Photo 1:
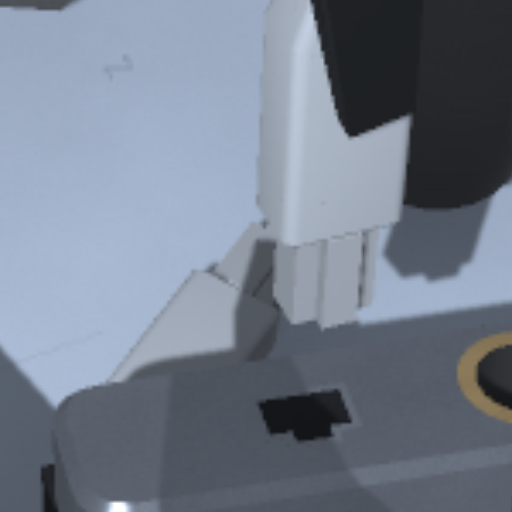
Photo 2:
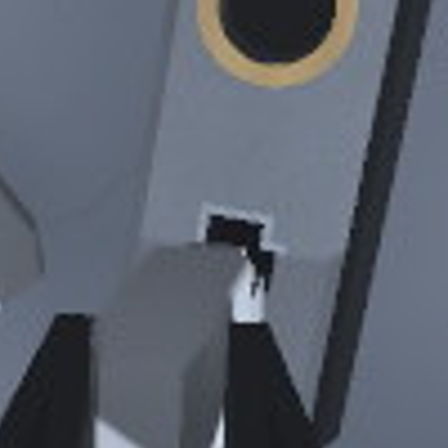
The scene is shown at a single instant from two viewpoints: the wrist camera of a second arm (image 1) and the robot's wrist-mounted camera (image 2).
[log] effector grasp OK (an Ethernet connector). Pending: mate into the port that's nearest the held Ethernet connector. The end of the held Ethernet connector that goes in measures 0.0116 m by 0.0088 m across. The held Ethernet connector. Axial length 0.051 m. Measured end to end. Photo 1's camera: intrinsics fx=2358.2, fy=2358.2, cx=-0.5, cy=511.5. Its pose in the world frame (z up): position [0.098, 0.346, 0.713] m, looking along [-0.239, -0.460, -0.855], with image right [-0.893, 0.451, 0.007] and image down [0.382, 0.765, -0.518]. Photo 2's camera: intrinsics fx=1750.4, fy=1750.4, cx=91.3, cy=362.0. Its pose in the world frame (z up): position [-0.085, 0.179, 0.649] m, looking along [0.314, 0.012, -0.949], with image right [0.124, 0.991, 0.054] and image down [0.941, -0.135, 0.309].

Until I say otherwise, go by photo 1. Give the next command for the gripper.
Swing the Ethernet connector's tail end 2 degrees to the near side, pivoting on its tip. Twist it 7 degrees clockwise, as seen from its tail end. Move the Ethernet connector 1 mm left. Then push it straight in.
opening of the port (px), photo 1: (304, 412)
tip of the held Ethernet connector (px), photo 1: (322, 301)
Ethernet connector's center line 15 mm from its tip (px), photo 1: (328, 212)
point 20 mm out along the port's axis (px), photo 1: (313, 305)
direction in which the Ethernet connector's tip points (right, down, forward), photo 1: [0.04, 0.72, 0.70]
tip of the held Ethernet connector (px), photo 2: (215, 292)
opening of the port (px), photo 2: (228, 264)
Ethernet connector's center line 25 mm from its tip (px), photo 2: (182, 348)
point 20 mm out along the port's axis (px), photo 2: (213, 302)
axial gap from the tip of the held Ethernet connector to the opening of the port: 20 mm
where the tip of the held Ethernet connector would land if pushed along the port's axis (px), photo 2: (230, 254)
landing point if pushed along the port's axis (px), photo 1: (312, 410)
